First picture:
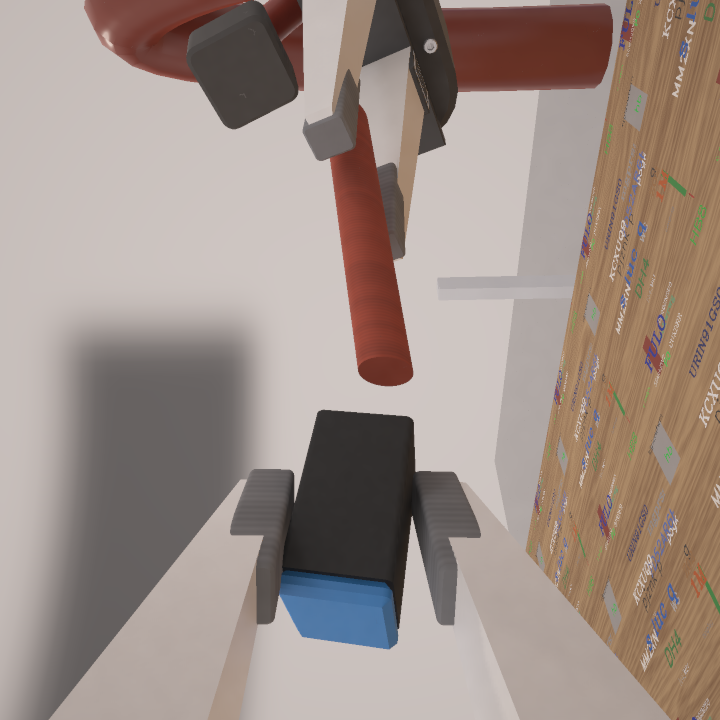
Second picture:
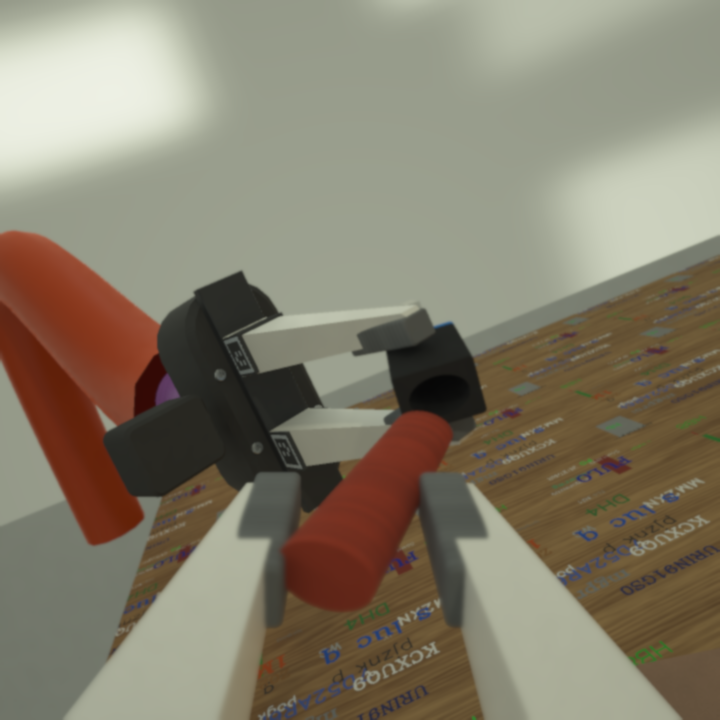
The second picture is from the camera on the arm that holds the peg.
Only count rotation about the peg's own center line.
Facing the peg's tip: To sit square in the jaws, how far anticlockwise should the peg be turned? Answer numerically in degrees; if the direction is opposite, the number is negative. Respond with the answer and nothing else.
-7.9

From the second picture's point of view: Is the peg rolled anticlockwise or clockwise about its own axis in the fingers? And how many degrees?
7.9° clockwise

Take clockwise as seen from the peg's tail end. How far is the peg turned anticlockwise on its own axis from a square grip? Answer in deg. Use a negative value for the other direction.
-7.9

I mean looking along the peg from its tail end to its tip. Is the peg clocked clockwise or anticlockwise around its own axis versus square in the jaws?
Clockwise
